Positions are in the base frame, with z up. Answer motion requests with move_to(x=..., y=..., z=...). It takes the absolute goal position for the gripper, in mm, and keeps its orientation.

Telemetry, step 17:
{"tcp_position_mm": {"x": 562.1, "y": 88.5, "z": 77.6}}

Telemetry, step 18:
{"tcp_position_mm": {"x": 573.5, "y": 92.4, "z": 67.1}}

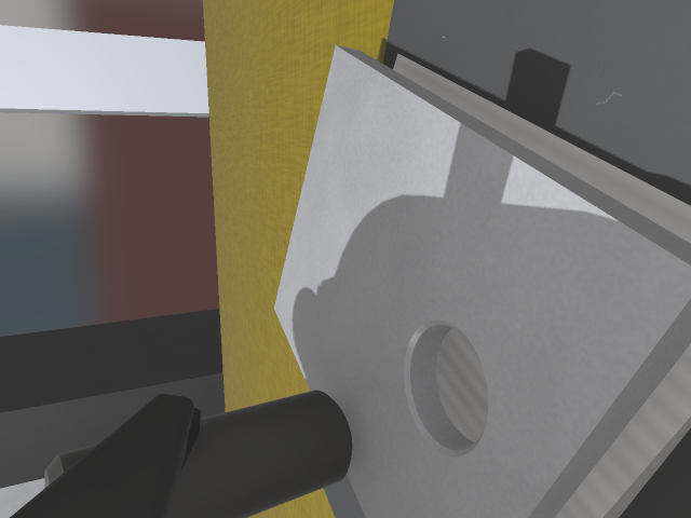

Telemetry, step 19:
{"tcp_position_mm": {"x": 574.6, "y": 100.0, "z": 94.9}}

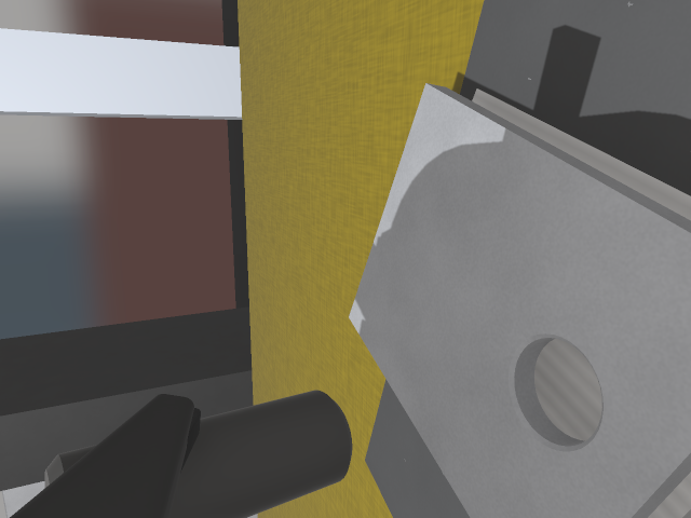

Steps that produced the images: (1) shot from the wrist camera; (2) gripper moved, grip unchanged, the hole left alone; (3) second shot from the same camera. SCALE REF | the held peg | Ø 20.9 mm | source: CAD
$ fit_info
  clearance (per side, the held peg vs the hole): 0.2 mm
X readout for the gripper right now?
574.6
